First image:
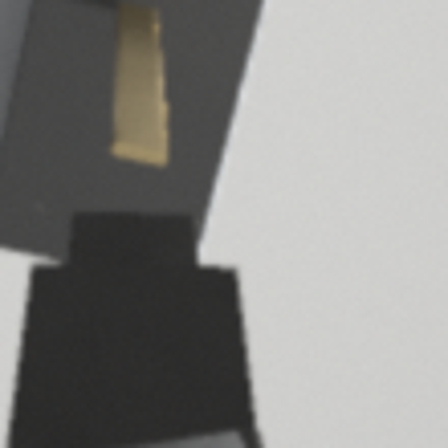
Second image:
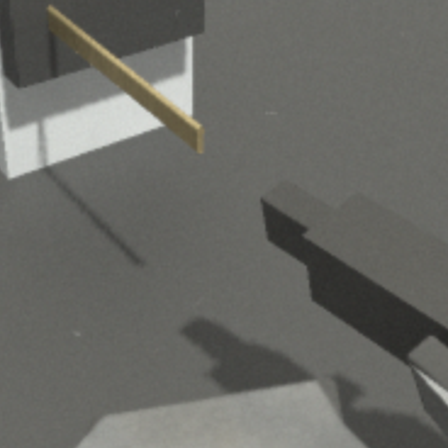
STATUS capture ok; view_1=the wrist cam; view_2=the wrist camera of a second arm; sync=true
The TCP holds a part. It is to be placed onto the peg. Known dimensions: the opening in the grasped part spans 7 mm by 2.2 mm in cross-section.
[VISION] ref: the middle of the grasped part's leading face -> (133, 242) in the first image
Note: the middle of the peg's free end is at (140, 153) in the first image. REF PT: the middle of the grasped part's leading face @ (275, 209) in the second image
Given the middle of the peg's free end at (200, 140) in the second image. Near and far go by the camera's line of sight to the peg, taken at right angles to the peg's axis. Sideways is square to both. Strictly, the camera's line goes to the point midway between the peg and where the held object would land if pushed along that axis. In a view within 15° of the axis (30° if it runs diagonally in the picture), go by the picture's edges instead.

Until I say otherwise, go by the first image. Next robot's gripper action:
Tilt the part's rear end 6.9° to the near side, pivoting on its leading end. Turn it 12.3° clockwise, as seen from its rear end. Shift the part 1 mm right and 1 mm to the far side. Then guide it straight on.
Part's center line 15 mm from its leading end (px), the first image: (133, 334)
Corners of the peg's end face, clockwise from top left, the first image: (114, 141), (168, 152), (165, 165), (111, 154)
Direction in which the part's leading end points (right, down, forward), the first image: [0.04, -0.39, 0.92]
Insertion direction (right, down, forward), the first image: [0.03, -0.27, 0.96]
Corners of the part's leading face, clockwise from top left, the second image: (259, 197), (285, 177), (291, 221), (266, 241)
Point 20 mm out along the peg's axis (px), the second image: (258, 187)
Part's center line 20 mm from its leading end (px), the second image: (353, 258)
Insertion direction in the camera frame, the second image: [-0.58, -0.52, 0.63]
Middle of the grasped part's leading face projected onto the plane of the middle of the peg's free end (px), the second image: (197, 145)
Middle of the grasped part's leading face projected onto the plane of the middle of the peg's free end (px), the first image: (133, 145)
